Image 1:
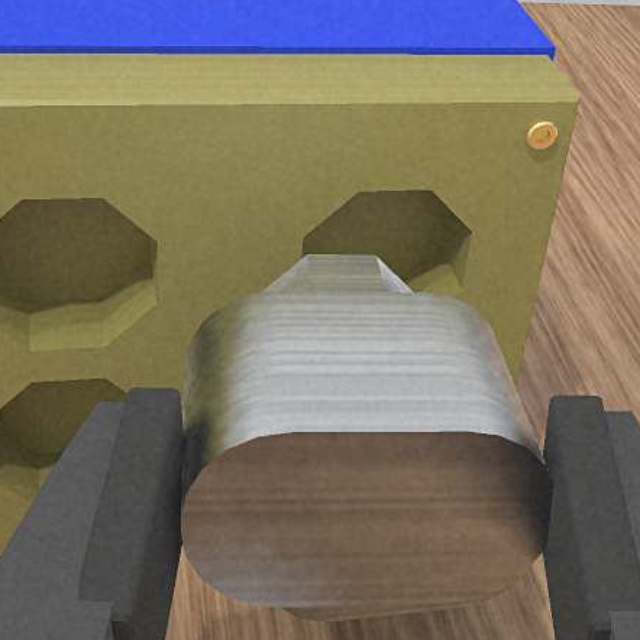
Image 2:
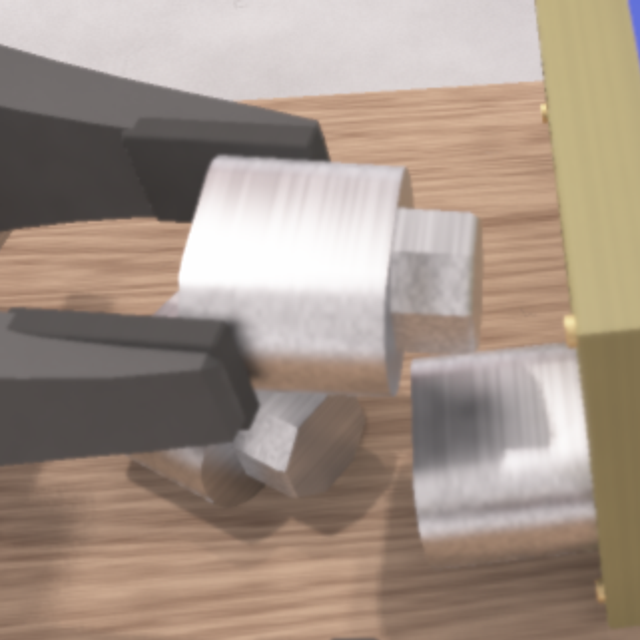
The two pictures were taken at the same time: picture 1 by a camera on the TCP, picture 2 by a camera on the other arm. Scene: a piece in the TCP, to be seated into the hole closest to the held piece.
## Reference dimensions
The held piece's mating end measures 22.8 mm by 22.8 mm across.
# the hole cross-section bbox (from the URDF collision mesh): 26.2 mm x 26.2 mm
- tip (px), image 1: [335, 322]
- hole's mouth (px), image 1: [385, 264]
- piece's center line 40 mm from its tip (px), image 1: [369, 507]
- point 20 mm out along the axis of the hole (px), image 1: [418, 344]
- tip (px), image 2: [478, 284]
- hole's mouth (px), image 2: [574, 327]
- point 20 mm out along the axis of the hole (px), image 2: [450, 340]
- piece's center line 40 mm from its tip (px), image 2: [229, 271]
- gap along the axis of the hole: 15 mm
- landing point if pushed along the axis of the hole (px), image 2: [567, 275]
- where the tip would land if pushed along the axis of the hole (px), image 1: [315, 263]

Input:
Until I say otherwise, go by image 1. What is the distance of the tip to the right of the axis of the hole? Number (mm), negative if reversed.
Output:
-10

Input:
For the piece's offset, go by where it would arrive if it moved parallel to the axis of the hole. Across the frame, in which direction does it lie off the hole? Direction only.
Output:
left

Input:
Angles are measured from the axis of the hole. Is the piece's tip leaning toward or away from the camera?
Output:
It's leaning away from the camera.

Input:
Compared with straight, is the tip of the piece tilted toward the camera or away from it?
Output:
The tip is tilted 8° away from the camera.

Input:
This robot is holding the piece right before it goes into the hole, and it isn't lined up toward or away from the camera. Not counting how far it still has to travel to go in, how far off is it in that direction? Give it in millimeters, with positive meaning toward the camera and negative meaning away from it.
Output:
+5 mm

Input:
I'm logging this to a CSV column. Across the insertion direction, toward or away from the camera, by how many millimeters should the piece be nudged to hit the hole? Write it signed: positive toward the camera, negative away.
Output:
-5

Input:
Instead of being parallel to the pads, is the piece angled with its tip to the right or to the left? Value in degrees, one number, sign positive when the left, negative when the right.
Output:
7
